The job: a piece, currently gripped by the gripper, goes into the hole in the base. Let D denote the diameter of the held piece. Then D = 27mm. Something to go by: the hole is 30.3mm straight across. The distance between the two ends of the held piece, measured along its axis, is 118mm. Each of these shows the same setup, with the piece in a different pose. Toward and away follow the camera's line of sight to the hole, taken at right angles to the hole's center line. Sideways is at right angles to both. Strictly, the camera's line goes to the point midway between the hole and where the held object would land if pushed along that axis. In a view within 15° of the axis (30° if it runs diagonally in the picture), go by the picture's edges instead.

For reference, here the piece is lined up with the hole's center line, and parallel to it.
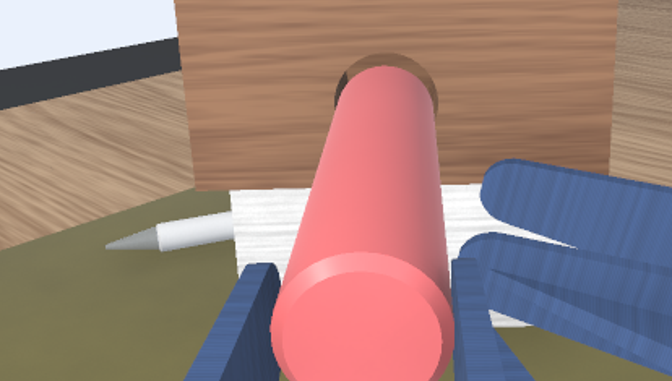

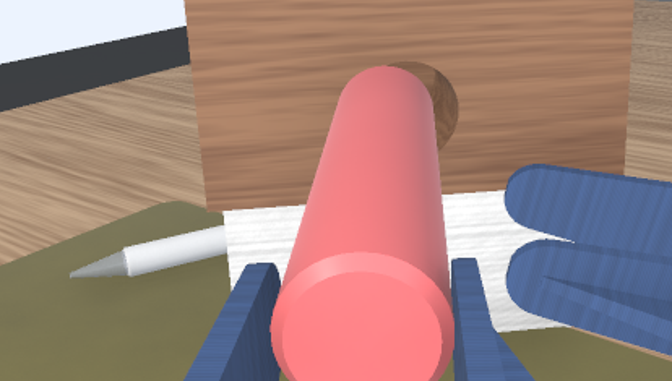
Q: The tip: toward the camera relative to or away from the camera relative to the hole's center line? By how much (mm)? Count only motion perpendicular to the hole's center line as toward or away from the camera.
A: Toward, 3.4 mm
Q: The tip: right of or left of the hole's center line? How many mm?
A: Left, 5.3 mm

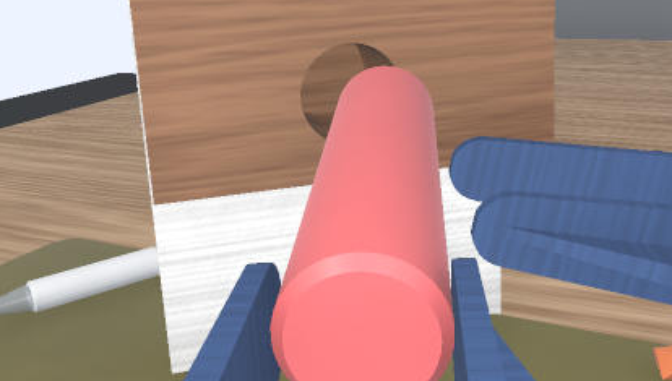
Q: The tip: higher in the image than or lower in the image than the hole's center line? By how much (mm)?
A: Lower, 2.9 mm
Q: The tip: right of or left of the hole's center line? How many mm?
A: Right, 6.8 mm

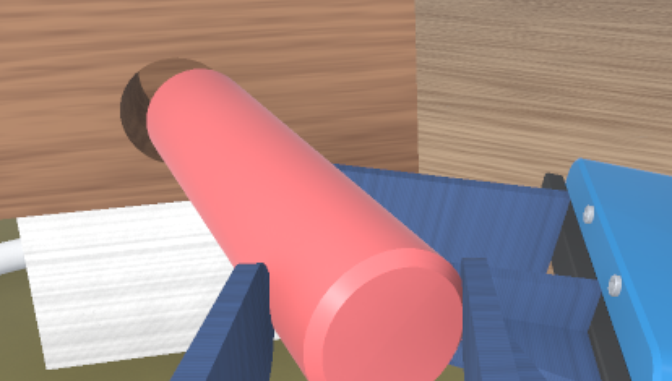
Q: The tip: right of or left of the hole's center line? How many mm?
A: Right, 4.9 mm

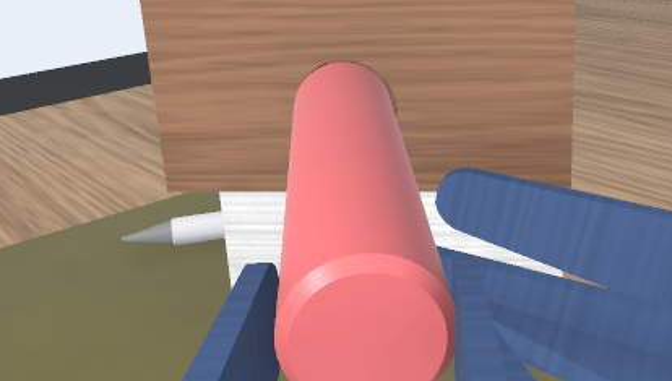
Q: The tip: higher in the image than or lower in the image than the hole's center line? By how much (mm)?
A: Higher, 4.1 mm
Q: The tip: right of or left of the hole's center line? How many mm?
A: Right, 1.0 mm

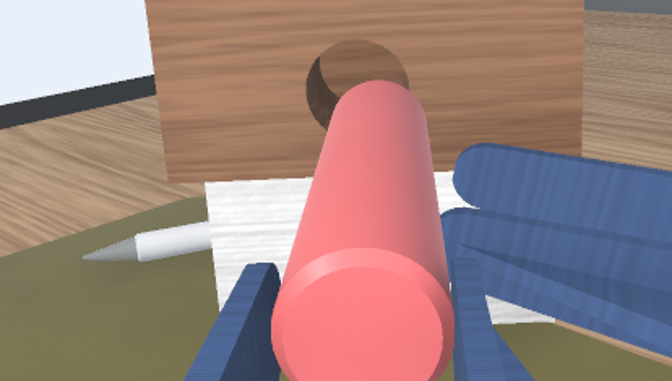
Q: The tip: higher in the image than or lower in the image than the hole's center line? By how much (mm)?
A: Lower, 7.9 mm
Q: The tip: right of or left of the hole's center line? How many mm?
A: Right, 6.3 mm

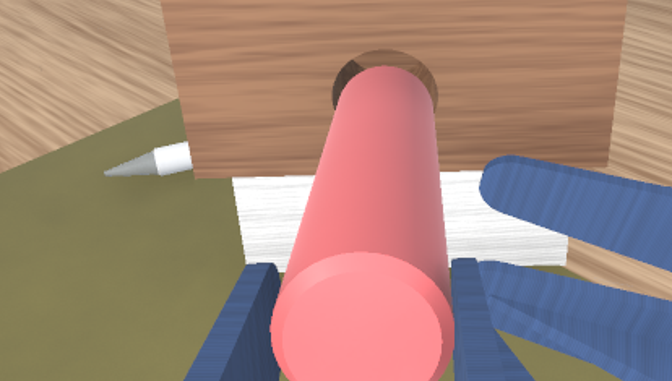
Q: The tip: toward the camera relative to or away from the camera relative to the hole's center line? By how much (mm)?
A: Away, 2.2 mm
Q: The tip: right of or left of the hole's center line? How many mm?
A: Right, 0.3 mm

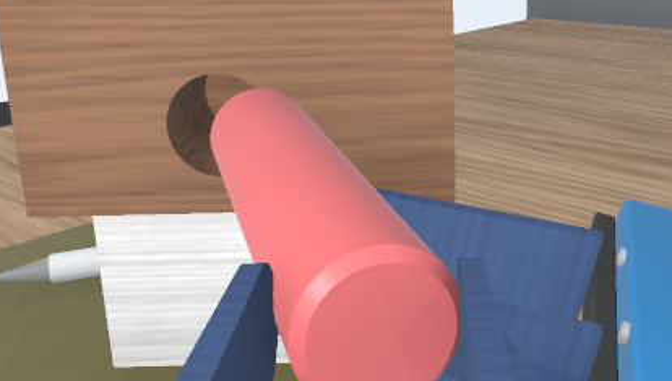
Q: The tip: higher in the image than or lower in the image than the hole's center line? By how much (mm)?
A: Lower, 1.4 mm
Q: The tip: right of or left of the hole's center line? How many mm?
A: Right, 11.7 mm
